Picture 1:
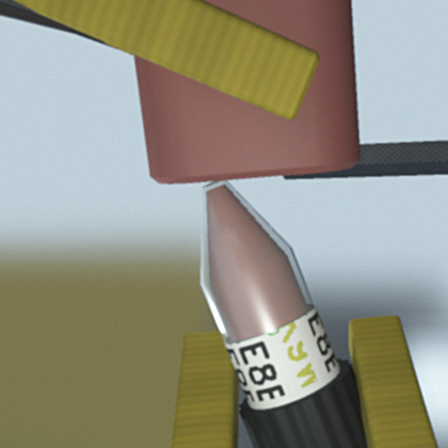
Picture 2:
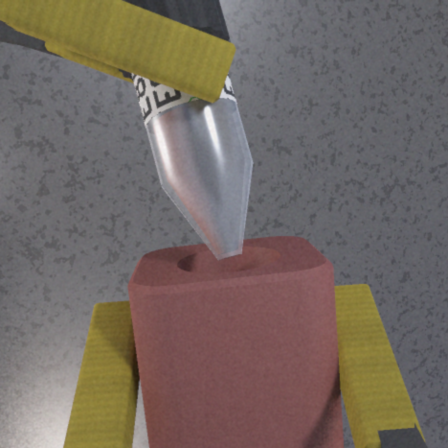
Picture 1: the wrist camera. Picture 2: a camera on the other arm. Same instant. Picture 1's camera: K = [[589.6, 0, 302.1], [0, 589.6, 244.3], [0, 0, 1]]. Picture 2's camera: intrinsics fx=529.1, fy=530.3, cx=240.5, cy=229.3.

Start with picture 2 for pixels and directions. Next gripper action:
Swing the grasped vial's back end 10° to the right and 16° nearer to the camera, pivoting on its tip. Move the grasped vial 5.5 mm further from the camera. Then slide it straight in.
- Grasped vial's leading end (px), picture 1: (213, 182)
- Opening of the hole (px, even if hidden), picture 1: (251, 168)
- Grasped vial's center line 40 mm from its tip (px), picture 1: (316, 440)
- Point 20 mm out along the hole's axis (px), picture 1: (264, 303)
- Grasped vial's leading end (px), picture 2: (229, 257)
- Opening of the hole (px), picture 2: (228, 258)
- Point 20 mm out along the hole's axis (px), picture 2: (216, 128)
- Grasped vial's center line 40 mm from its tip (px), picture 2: (161, 4)
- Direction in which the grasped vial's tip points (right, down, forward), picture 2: [0.27, 0.96, -0.09]
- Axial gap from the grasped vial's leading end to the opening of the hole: 1.5 mm
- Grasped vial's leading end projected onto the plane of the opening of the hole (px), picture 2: (230, 267)
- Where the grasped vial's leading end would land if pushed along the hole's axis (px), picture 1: (212, 172)
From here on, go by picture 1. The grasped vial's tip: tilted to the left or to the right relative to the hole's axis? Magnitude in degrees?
Left, 16°
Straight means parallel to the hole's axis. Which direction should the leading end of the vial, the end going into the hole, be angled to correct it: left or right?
right
